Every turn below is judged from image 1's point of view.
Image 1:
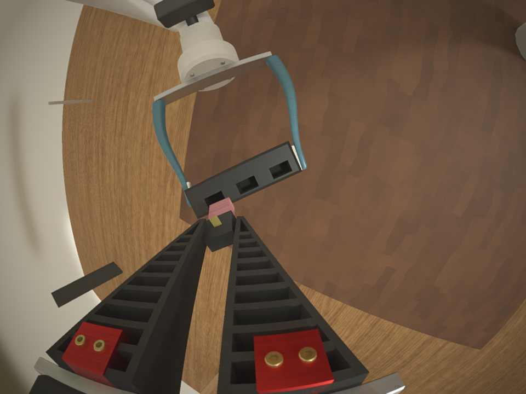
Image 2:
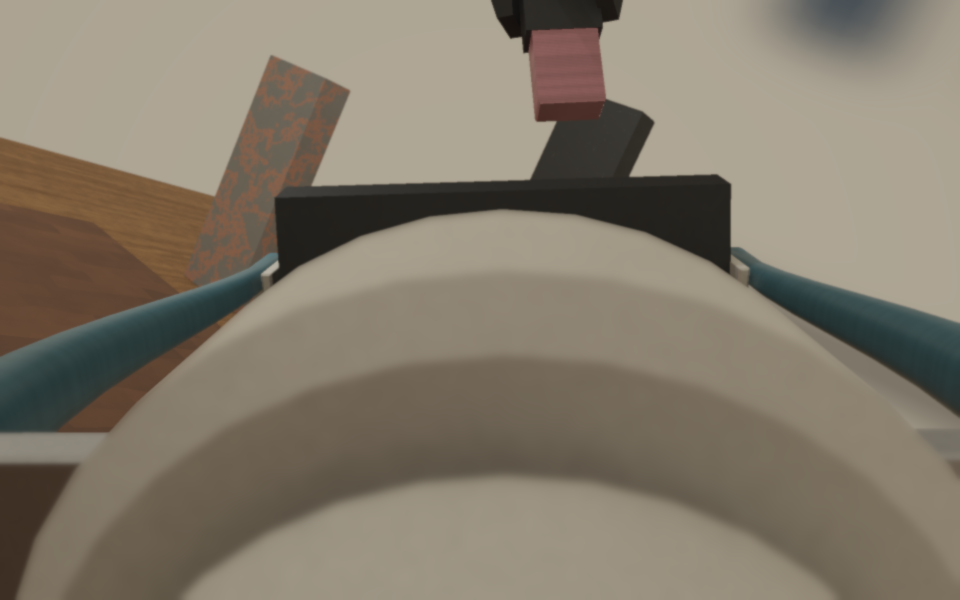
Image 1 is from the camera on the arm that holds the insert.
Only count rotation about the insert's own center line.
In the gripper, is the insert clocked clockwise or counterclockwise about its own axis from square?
Counterclockwise
